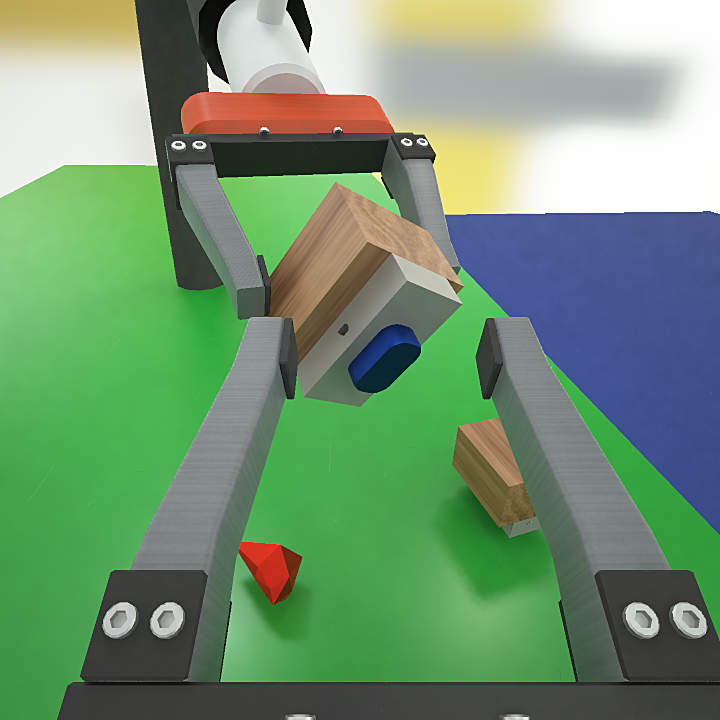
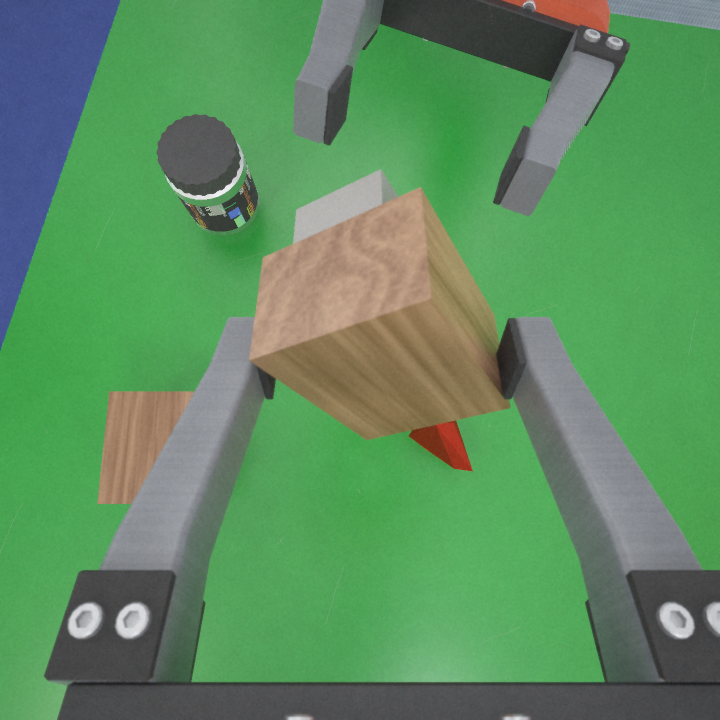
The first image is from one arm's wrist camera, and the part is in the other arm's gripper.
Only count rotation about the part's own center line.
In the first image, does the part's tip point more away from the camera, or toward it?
toward
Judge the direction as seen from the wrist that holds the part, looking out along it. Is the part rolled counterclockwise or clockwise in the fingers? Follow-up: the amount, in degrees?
counterclockwise, 30 degrees
